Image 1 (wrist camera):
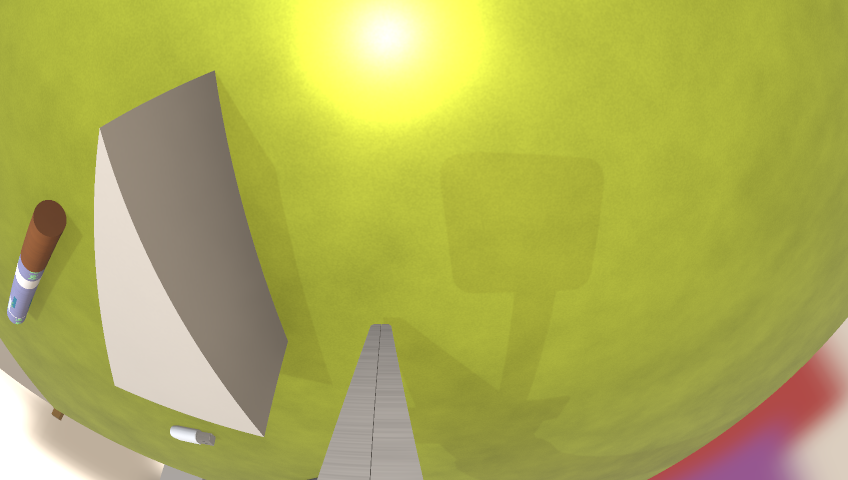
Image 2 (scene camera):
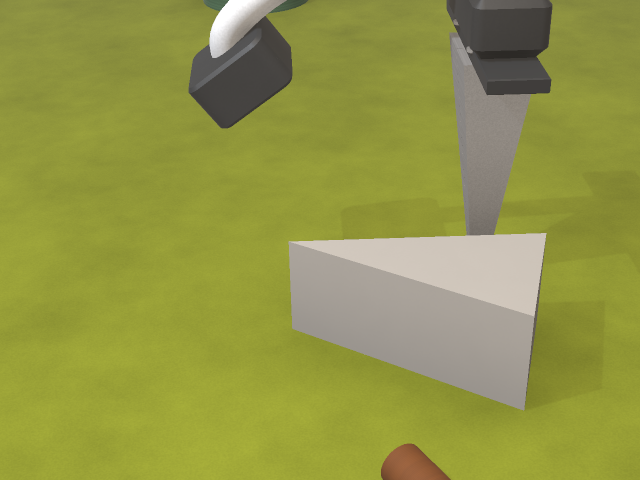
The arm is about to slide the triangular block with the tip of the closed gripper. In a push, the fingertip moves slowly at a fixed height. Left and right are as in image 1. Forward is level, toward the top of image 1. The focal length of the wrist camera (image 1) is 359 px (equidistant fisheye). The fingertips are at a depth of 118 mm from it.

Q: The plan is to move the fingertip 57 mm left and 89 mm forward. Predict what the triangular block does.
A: It slides, and turns counterclockwise by about 20° (seen from above).
